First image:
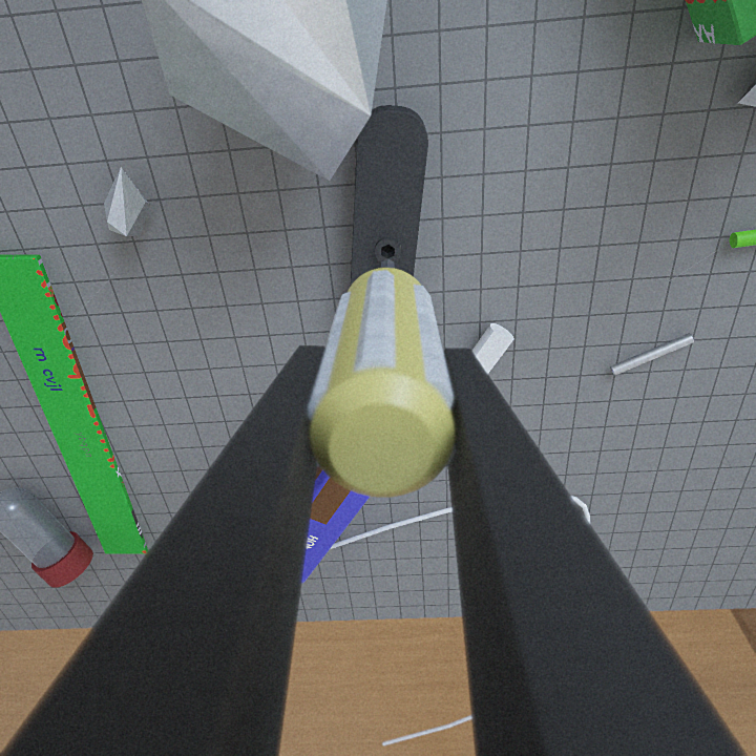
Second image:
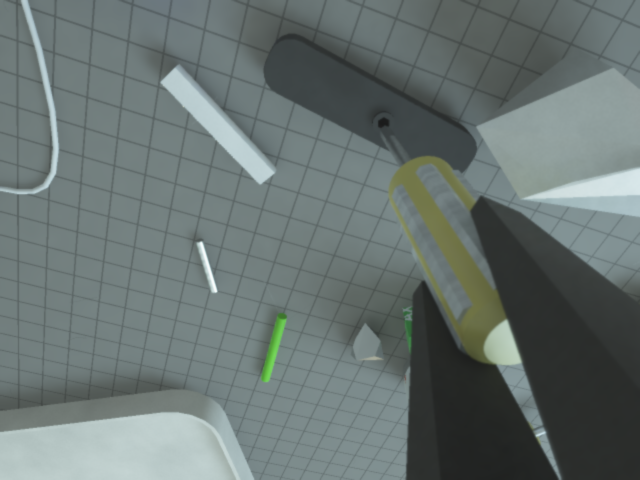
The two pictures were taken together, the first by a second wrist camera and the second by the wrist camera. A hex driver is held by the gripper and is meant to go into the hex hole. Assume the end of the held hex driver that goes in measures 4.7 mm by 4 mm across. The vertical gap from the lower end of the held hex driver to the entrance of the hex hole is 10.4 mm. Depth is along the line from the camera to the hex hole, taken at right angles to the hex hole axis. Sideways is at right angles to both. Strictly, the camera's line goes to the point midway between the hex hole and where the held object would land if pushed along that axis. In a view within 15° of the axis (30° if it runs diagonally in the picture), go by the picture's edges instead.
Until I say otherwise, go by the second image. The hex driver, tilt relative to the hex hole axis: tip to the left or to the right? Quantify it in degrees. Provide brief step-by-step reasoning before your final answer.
Tip at (384, 131)
50 mm back along its center line: (426, 195)
If it were straight, that would be at (404, 188)
The difference has a component of 18.9 px to the right
At about 3.55 px/mm, that's 18.9 / 3.55 = 5.3 mm
Its rear end leans asin(5.3 / 50) = 6° that way, so its tip points to the left
=> Left, 6°

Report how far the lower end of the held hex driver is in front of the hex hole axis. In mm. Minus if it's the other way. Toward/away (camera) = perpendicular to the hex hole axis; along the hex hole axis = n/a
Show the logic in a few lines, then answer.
The second image: tip at (384, 131), hex hole at (383, 123)
The first image: tip at (387, 265), hex hole at (387, 251)
Let g be the gap along the axis, d the offset away from the second image's camera, and s the offset to the right in the second image
s ≈ -0.5 mm
In the second image it looks 2.8 mm out along the axis: 0.32 g + 0.95 d = 2.8
In the first image it looks 4.3 mm out along the axis: 0.35 g - 0.67 d - 0.65 s = 4.3
Solving: g = 10.3 mm, d = -0.5 mm
=> 0.5

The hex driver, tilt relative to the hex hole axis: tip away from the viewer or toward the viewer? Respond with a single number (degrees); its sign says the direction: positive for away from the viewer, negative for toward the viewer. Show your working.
If it were straight, the hex driver would be seen about 20° from end-on
It's seen about 26° from end-on
Its rear end leans 26 - 20 = 6° away from the viewer, so its tip points toward the viewer
=> -6

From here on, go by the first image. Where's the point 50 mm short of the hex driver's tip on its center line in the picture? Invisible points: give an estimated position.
(386, 316)

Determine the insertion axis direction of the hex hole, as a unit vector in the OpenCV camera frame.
[0.02, -0.55, 0.83]

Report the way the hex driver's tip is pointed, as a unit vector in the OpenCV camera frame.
[0.02, -0.42, 0.91]

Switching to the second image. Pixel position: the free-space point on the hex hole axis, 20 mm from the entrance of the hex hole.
(389, 140)

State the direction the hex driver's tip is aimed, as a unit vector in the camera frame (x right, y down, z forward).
[-0.14, -0.57, 0.81]

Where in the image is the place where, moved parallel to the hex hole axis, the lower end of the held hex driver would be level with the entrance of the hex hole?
(382, 122)

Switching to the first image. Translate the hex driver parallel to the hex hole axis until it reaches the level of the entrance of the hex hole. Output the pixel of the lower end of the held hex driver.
(387, 253)
